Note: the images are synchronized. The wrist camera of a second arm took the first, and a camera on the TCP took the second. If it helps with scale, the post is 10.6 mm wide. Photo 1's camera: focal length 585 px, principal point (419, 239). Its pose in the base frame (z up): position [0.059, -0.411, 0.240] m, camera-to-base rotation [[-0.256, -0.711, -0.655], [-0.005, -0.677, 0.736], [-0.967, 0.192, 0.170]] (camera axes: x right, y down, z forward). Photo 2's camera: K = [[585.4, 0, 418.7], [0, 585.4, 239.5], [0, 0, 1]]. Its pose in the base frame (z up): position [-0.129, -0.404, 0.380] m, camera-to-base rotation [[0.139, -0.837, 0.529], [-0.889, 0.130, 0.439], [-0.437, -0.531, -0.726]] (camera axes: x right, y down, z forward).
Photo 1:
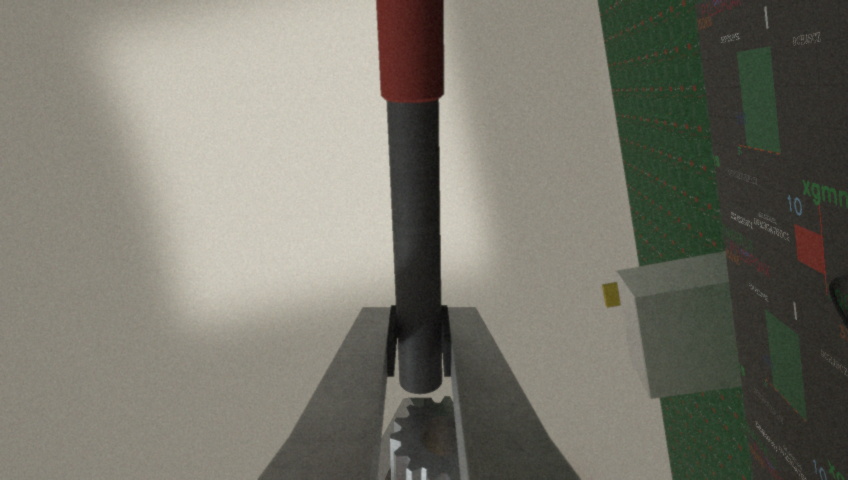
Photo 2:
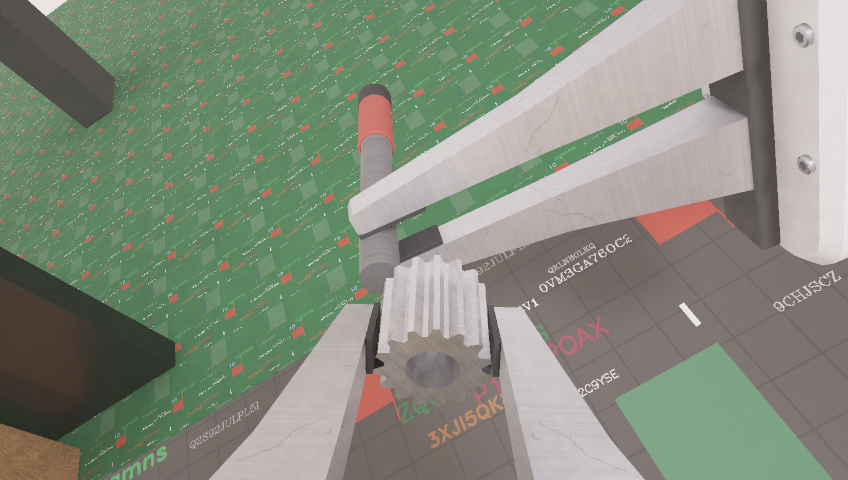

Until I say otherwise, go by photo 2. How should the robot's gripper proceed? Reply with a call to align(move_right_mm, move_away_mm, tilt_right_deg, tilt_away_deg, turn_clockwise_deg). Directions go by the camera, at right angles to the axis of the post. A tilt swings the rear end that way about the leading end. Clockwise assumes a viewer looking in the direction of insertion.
align(-13.2, -1.1, 6, 0, 0)
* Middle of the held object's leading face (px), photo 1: (445, 435)
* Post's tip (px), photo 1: (420, 380)
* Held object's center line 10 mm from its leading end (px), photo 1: (444, 465)
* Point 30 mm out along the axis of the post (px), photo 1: (423, 473)
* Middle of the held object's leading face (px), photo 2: (434, 294)
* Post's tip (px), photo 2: (380, 278)
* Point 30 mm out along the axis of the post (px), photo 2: (383, 370)
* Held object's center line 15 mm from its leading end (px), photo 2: (433, 340)
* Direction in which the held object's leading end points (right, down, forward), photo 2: [0.03, -0.61, 0.79]
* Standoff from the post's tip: 6.6 mm
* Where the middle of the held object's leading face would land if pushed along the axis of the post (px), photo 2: (431, 277)
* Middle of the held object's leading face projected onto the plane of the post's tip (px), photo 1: (445, 412)

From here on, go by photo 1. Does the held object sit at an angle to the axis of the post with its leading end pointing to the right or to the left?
Right

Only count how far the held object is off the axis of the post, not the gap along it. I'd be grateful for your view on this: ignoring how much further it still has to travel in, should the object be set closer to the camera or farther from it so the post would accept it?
farther

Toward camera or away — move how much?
11.9 mm away from the camera.
